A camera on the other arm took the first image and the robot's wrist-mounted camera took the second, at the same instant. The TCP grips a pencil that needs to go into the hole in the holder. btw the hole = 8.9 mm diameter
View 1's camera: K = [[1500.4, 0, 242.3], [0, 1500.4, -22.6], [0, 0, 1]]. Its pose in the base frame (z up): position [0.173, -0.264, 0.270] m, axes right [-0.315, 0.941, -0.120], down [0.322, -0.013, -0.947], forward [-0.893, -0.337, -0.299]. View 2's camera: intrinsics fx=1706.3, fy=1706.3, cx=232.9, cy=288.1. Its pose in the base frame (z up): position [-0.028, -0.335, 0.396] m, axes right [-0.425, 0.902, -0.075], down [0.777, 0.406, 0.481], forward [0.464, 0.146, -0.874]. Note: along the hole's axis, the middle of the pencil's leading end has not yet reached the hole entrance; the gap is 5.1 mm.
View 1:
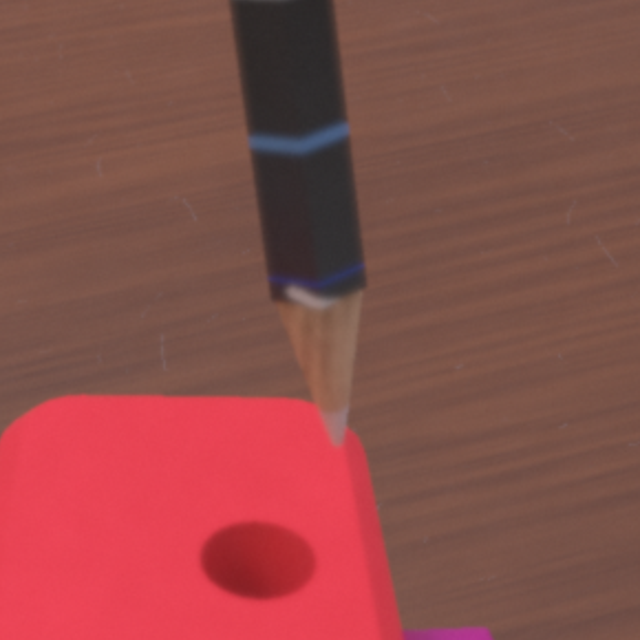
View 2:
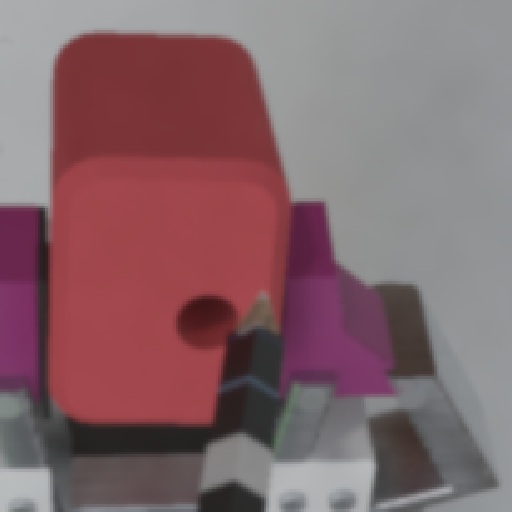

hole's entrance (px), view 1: [258, 559]
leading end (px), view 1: [337, 443]
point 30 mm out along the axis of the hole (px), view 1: [279, 200]
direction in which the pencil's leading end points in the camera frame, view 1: [0.13, 0.94, 0.30]
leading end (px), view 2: [263, 293]
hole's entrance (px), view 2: [207, 322]
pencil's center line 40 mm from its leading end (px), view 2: [238, 466]
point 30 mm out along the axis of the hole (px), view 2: [226, 449]
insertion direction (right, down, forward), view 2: [-0.09, -0.50, 0.86]
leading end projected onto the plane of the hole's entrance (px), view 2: [259, 275]
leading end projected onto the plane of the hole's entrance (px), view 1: [333, 496]
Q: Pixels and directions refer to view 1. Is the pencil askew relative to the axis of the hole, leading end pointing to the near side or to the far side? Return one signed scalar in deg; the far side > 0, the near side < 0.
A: +1
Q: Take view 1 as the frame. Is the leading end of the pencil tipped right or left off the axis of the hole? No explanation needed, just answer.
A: right
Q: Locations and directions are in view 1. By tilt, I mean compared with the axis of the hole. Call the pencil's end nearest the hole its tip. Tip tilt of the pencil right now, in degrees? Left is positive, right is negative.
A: -10°
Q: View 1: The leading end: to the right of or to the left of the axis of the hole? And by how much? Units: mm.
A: right, 5.6 mm
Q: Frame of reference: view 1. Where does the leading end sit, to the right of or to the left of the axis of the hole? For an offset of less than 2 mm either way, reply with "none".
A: right
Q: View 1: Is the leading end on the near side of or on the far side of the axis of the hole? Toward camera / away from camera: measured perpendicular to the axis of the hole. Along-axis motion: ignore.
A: far side
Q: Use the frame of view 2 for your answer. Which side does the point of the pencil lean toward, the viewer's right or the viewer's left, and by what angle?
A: The viewer's right, 10°
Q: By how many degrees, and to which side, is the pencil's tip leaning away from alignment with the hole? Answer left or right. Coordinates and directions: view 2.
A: 10 degrees, right
